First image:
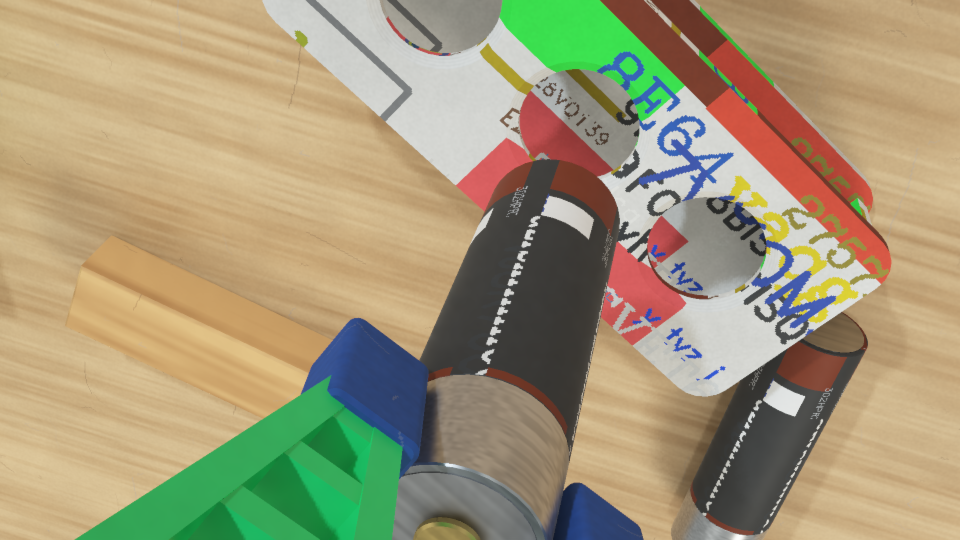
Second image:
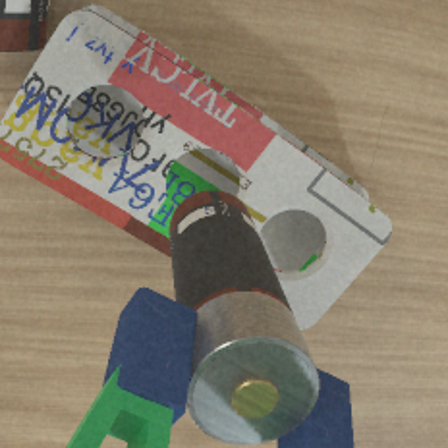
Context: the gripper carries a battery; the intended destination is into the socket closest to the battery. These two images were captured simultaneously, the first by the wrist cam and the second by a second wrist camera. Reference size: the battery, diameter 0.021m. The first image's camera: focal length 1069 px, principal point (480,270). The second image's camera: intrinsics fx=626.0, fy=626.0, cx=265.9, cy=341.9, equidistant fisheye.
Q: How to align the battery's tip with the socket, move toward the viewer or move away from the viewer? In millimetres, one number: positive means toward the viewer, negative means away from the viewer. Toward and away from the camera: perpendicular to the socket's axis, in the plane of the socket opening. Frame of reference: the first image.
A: 0.5
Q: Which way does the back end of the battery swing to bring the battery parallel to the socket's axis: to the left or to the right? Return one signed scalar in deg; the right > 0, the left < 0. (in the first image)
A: 1
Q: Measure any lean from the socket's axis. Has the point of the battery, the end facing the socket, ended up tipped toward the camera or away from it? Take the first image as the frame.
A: Toward the camera
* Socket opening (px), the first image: (577,130)
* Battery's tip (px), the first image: (553,217)
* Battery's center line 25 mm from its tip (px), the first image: (525,304)
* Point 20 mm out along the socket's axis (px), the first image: (565,176)
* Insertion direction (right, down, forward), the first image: [0.18, -0.50, 0.85]
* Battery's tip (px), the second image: (210,229)
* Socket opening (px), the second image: (203,185)
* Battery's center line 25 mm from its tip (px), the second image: (221,271)
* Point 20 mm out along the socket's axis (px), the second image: (207,210)
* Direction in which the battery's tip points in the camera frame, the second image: [-0.17, -0.52, 0.83]
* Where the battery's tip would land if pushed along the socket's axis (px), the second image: (203,184)
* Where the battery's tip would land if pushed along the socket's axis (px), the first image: (576,133)
